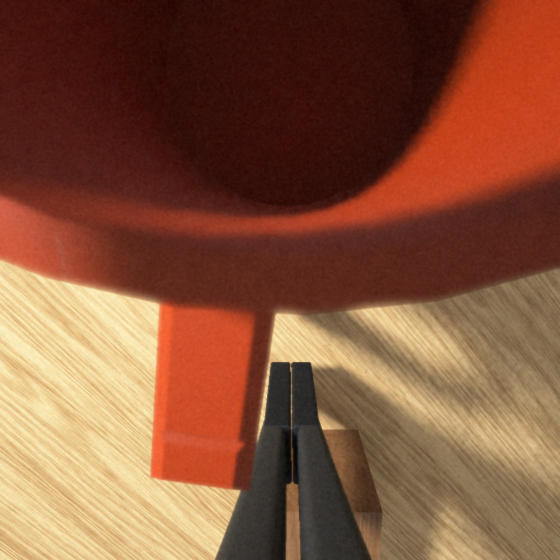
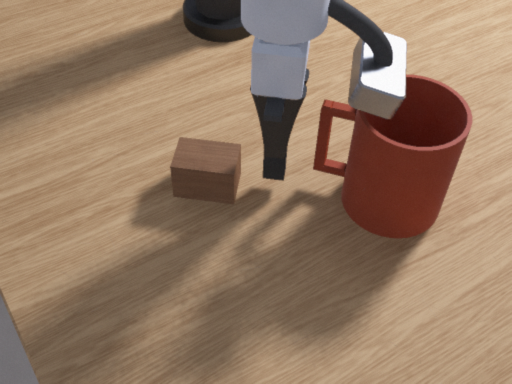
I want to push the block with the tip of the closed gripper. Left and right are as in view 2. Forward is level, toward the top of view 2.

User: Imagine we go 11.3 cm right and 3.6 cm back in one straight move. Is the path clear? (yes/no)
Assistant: no
